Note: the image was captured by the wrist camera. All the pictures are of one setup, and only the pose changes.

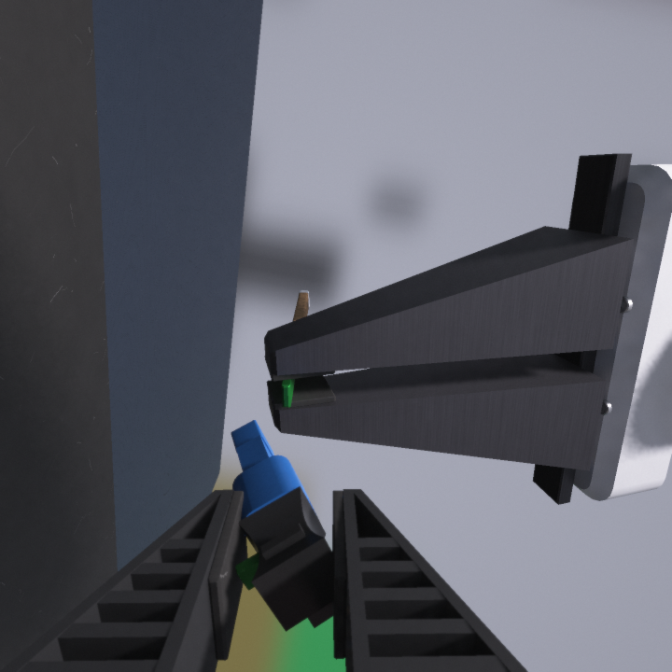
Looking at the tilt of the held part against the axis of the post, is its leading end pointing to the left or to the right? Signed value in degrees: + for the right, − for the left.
-18
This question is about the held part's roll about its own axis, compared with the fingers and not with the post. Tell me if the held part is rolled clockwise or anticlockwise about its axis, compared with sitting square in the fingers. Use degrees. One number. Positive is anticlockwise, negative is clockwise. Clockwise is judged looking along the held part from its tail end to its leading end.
+22
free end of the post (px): [286, 397]
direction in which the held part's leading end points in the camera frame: [-0.35, -0.30, 0.89]
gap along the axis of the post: 13 mm

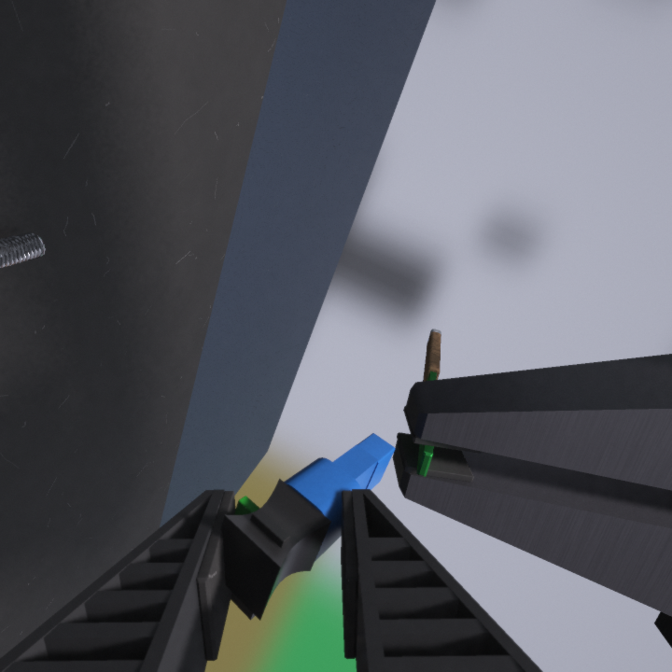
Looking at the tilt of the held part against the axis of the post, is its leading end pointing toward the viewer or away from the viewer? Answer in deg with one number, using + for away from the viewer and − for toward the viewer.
+1
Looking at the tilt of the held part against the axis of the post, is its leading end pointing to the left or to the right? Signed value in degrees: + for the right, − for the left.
+21
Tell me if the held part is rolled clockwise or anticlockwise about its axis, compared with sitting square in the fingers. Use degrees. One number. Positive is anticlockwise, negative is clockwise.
-21
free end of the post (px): [424, 465]
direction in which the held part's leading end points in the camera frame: [0.56, -0.19, 0.81]
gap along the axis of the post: 2 mm

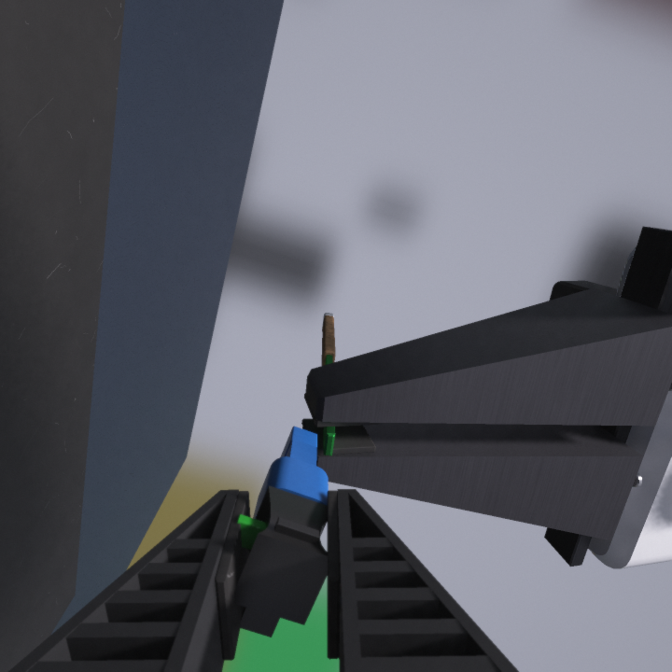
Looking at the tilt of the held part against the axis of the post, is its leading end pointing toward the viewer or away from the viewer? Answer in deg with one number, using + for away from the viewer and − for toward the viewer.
+6
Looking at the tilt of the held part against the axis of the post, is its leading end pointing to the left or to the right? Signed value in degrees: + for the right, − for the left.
0
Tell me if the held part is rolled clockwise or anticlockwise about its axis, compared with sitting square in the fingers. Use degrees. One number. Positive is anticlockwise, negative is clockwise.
-21
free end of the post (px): [329, 445]
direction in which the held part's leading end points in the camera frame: [-0.02, -0.22, 0.97]
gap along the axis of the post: 2 mm

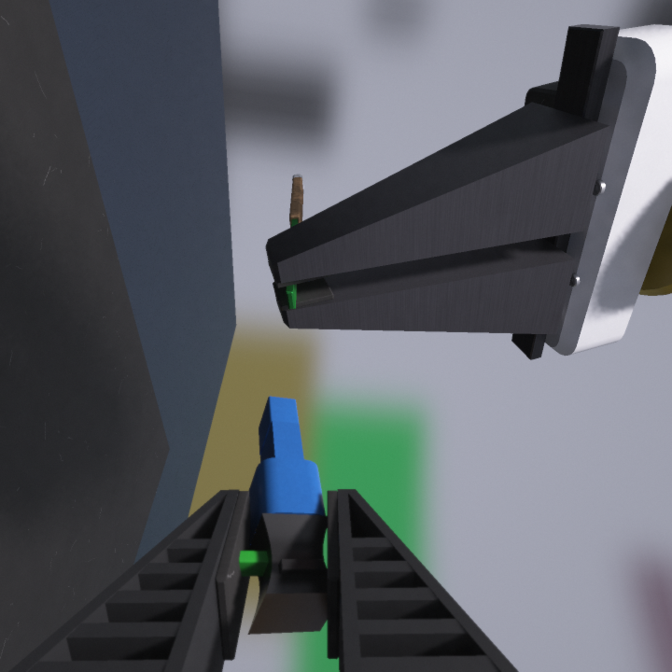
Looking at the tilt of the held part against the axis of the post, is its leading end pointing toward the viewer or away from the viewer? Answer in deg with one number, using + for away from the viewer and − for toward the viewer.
+2
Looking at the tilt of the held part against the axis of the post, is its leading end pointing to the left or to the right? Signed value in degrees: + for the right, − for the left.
-7
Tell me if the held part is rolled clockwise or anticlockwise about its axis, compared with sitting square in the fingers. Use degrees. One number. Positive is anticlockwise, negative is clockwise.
-17
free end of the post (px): [290, 301]
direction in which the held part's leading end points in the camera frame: [-0.17, -0.58, 0.80]
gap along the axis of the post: 44 mm

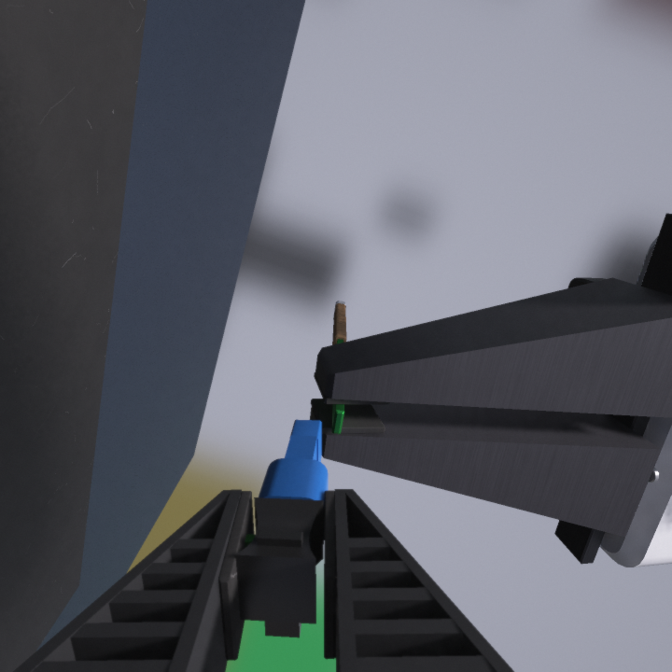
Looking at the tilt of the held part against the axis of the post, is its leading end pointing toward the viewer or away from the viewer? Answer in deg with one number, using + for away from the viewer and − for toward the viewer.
0
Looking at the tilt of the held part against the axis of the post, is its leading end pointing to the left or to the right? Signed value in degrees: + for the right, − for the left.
+2
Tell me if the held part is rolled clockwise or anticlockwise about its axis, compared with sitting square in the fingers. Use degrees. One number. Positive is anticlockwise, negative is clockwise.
0
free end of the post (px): [338, 423]
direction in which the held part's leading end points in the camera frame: [0.05, -0.32, 0.95]
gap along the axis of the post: 3 mm
